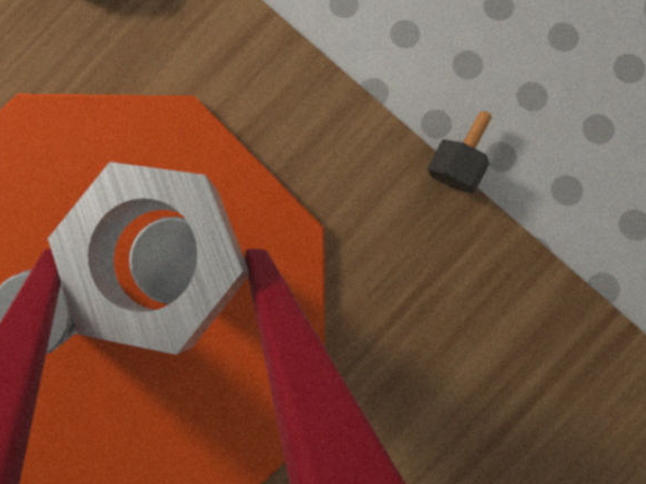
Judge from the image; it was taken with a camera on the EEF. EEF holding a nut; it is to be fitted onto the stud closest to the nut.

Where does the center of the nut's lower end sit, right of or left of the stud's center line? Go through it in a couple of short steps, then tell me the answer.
Leading end at [161, 259], stud at [171, 260]
Gap along the axis ≈ 15.0 mm
Pushed straight on, it lands at [165, 256]
Its miss has a component of 5.7 px left
Scale that way ≈ 3.69 px/mm
Offset = 5.7 / 3.69 = 1.5 mm
So: Left

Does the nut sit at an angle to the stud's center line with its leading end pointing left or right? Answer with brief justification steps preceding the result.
Leading end at [161, 259]
20 mm back along its center line: [142, 254]
If it were straight, that would be at [154, 263]
The difference has a component of 12.3 px left
At about 4.56 px/mm, that's 12.3 / 4.56 = 2.7 mm
Its back end leans asin(2.7 / 20) = 8° that way, so its leading end points right
So: Right

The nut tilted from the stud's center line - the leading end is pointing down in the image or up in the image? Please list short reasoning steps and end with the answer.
Leading end at [161, 259]
20 mm back along its center line: [142, 254]
If it were straight, that would be at [154, 263]
The difference has a component of 9.2 px up in the image
At about 4.64 px/mm, that's 9.2 / 4.64 = 2.0 mm
Its back end leans asin(2.0 / 20) = 6° that way, so its leading end points down in the image
So: Down

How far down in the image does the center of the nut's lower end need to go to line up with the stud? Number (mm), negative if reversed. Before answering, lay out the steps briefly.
Leading end at [161, 259], stud at [171, 260]
Gap along the axis ≈ 15.0 mm
Pushed straight on, it lands at [165, 256]
Its miss has a component of 3.8 px up in the image
Scale that way ≈ 3.75 px/mm
Offset = 3.8 / 3.75 = 1.0 mm
So: 1.0

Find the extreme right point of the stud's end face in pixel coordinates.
[211, 260]

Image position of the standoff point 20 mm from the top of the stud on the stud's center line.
[166, 264]
